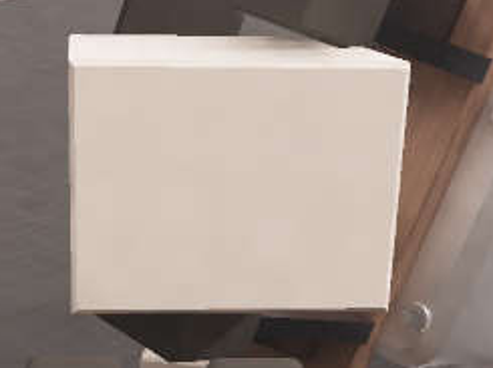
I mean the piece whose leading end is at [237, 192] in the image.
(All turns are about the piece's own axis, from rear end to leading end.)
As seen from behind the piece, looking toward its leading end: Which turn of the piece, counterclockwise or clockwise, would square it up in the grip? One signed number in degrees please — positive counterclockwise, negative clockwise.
19
